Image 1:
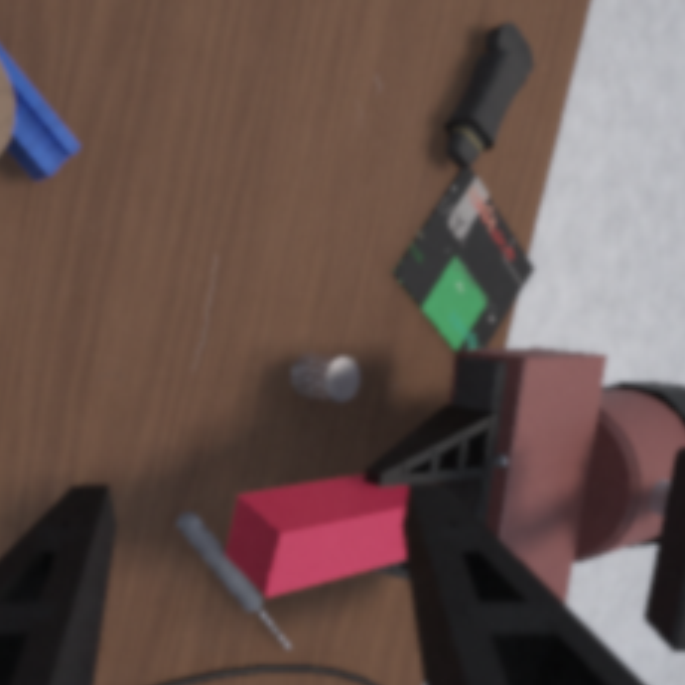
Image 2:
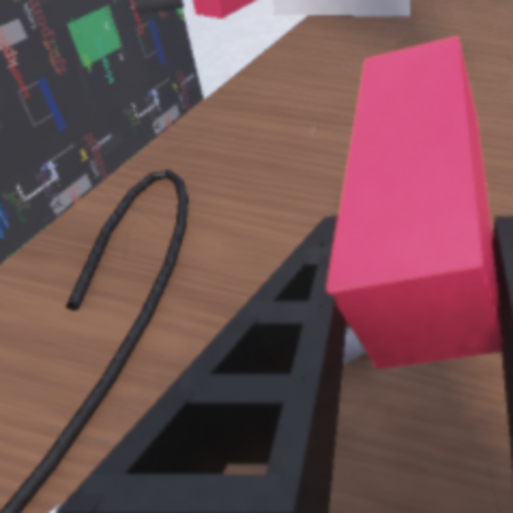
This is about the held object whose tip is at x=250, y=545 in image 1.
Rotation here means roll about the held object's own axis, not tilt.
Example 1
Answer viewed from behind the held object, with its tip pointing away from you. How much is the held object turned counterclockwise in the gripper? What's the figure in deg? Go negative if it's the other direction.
+15
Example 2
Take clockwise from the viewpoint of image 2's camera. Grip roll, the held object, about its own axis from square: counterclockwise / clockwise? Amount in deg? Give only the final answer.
Counterclockwise, 15 deg
